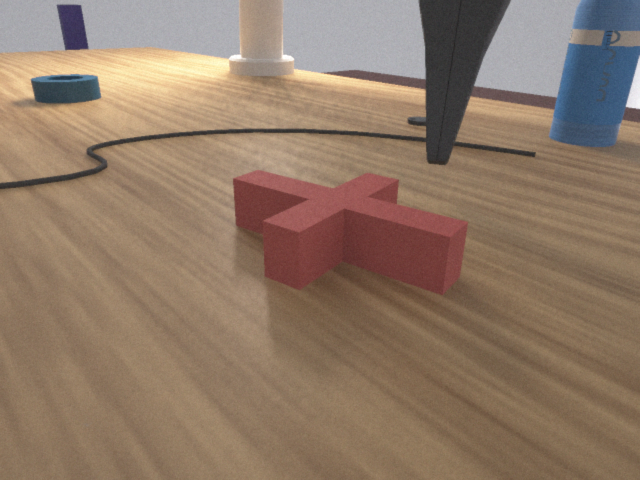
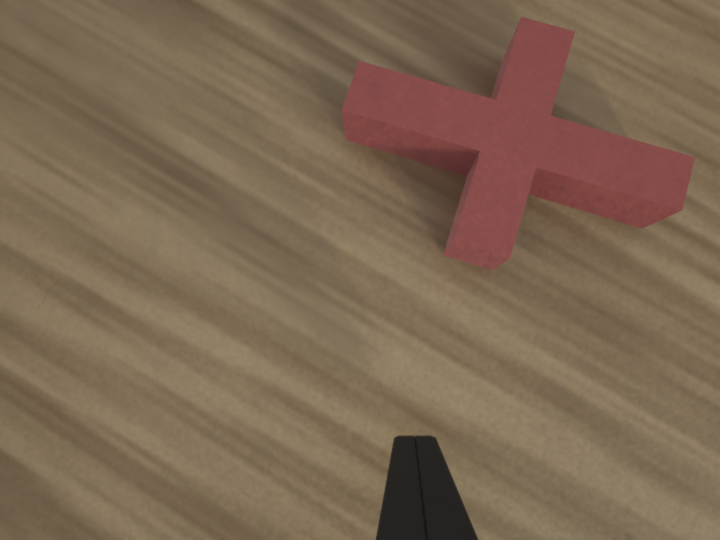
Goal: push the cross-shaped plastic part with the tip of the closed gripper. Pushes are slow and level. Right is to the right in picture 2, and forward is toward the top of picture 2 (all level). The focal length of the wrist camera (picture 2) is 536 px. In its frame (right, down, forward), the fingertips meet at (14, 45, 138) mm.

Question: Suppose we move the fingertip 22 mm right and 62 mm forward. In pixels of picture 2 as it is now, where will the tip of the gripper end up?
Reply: (490, 209)

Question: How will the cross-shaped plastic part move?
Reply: It slides along with almost no turn.
